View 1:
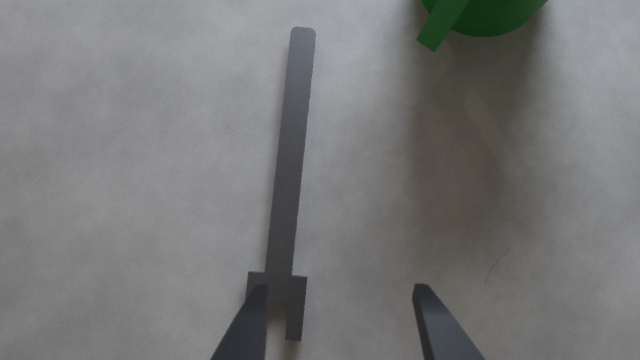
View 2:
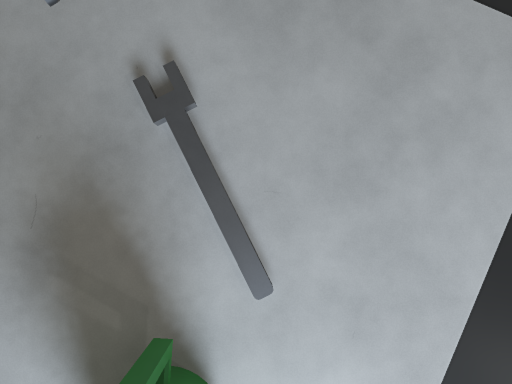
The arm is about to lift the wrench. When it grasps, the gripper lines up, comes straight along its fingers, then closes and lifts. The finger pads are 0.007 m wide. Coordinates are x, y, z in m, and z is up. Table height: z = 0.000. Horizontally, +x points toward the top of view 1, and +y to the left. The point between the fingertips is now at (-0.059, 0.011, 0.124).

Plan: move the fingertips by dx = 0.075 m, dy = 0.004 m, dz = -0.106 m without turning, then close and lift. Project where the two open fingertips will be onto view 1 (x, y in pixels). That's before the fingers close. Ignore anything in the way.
(279, 123) and (356, 124)

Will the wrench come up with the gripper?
No
